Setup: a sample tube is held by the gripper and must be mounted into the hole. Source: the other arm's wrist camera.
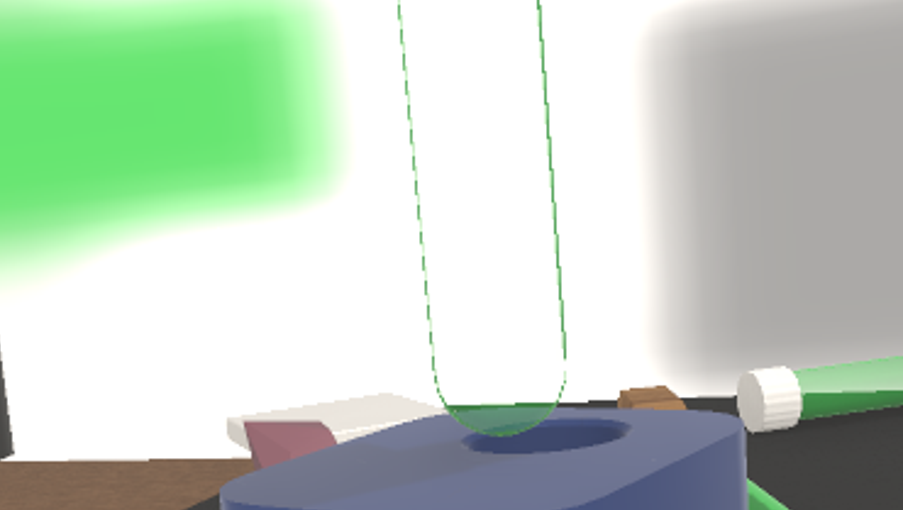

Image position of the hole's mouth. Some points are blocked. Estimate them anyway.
(545, 435)
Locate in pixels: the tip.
(505, 433)
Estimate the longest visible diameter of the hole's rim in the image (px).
161
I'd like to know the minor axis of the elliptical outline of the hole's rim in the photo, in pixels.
30
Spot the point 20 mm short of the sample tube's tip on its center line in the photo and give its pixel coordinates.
(490, 259)
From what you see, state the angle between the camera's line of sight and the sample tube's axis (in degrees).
79
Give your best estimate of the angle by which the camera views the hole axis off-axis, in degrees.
79
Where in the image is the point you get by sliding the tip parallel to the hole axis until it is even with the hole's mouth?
(506, 444)
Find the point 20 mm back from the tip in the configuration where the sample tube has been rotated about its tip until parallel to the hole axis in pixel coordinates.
(490, 259)
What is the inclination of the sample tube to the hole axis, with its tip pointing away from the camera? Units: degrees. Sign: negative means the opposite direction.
0
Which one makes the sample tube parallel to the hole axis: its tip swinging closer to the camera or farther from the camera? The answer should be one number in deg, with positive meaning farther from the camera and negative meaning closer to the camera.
0
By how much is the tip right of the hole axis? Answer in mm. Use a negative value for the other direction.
-4.6
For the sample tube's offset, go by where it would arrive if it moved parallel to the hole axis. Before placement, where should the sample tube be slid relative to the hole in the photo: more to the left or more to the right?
It should be slid more to the right.
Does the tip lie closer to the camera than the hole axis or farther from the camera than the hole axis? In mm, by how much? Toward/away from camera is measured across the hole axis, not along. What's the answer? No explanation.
3.7 mm closer
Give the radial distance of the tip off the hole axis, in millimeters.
5.9
